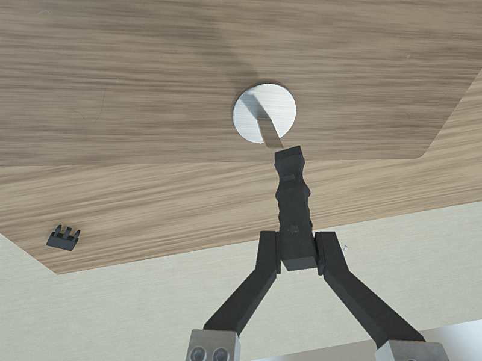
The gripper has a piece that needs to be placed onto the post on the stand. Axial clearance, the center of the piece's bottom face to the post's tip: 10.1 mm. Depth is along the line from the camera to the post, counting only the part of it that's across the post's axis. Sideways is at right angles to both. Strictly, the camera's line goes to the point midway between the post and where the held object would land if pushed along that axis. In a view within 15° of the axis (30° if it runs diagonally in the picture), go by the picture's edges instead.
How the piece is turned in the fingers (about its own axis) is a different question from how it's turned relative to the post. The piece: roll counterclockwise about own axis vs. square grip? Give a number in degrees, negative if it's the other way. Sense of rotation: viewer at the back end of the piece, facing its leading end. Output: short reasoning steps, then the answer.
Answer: Across its leading end, its midline runs from (275, 156) to (301, 149)
Square in the fingers, that would run from (275, 153) to (301, 152)
So it's rolled about 18° counterclockwise
=> 18
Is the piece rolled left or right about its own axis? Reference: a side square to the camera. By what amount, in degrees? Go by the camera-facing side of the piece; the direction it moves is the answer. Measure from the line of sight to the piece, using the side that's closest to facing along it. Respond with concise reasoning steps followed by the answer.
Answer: Across its leading end, its midline runs from (275, 156) to (301, 149)
Square to the camera, that would run from (275, 154) to (301, 151)
So it's rolled about 11° left
=> left, 11°
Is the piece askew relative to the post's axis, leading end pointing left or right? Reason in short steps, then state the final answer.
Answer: Leading end at (288, 152)
50 mm back along its center line: (293, 202)
If it were straight, that would be at (309, 200)
The difference has a component of 15.6 px left
At about 1.7 px/mm, that's 15.6 / 1.7 = 9.2 mm
Its back end leans asin(9.2 / 50) = 11° that way, so its leading end points right
=> right
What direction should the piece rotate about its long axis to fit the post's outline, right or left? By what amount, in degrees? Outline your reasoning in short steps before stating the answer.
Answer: Across its leading end, its midline runs from (275, 156) to (301, 149)
Matched to the post, that would run from (275, 151) to (301, 154)
So it's rolled about 30° left
=> right, 30°
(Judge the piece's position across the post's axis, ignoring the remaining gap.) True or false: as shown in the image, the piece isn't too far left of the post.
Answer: True
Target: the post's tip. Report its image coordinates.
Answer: (275, 148)
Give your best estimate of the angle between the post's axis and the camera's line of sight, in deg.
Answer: 36°
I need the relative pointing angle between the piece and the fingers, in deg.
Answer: 0°
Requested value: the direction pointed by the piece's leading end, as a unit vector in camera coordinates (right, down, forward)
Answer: [0.07, -0.68, 0.73]
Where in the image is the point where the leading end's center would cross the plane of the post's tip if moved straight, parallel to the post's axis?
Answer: (285, 145)
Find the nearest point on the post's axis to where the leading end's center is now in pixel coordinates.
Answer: (277, 156)
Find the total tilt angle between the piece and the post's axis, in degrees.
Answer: 11°
